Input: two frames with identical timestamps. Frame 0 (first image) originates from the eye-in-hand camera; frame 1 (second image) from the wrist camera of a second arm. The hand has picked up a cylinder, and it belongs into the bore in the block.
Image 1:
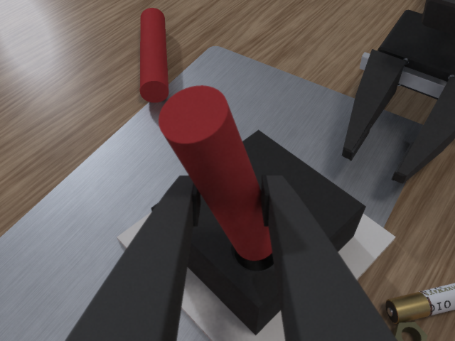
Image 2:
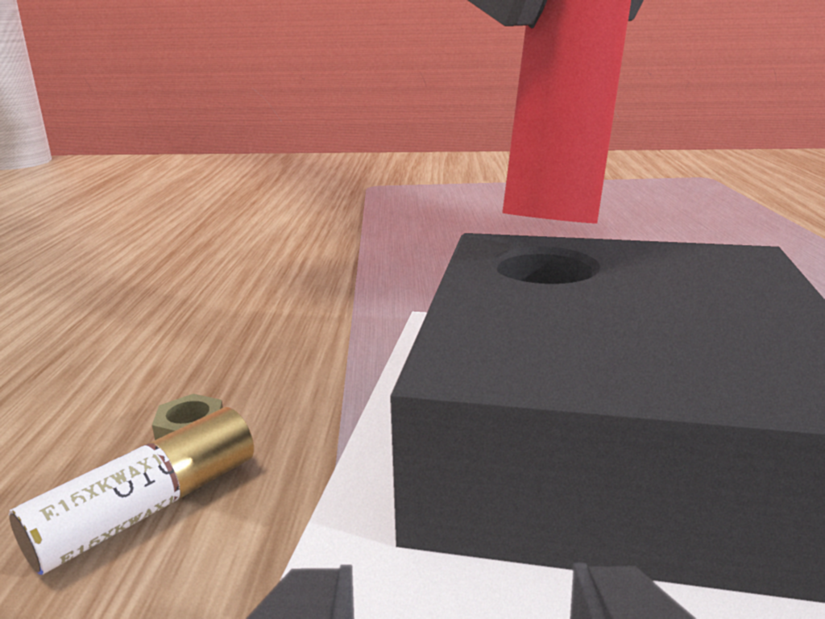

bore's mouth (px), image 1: [256, 249]
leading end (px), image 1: [255, 239]
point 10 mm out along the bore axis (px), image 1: [257, 240]
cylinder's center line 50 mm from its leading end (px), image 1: [234, 196]
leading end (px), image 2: [549, 218]
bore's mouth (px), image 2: [544, 263]
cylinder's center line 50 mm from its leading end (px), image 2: [577, 10]
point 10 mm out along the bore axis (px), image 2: [547, 227]
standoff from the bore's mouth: 12 mm
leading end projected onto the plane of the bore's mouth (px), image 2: [546, 262]
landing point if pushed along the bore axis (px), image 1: [254, 250]
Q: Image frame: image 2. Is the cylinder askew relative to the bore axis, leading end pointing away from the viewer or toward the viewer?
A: toward
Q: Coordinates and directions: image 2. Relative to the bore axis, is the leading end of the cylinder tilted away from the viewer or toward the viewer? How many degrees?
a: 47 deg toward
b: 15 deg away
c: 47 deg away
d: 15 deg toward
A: d
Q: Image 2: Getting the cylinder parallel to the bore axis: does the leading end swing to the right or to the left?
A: right
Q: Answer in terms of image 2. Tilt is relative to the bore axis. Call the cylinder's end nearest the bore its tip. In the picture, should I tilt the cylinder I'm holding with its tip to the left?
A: No
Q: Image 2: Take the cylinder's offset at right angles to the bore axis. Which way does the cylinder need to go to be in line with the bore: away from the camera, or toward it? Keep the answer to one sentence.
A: It needs to go toward the camera.
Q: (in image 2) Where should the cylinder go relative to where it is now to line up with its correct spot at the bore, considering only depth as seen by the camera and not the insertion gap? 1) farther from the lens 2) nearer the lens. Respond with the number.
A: 2
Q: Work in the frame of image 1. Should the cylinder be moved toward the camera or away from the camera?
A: away from the camera
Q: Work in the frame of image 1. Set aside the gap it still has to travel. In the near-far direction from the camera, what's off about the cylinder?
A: It's too near the camera.
